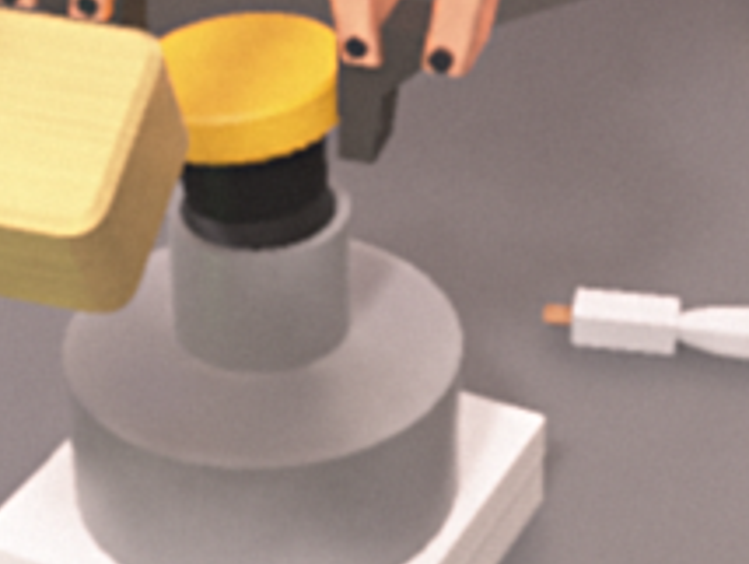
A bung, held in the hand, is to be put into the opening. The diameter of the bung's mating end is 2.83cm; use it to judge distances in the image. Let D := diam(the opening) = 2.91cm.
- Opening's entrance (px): [258, 206]
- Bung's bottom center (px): [256, 185]
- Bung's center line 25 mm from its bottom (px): [237, 65]
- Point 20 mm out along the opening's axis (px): [255, 113]
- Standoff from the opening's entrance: 4 mm
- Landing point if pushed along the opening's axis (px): [257, 205]
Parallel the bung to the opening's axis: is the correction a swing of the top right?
Yes
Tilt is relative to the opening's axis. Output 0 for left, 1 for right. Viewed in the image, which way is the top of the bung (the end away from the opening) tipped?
0
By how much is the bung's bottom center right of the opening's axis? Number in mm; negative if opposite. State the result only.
0
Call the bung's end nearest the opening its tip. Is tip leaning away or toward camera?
toward
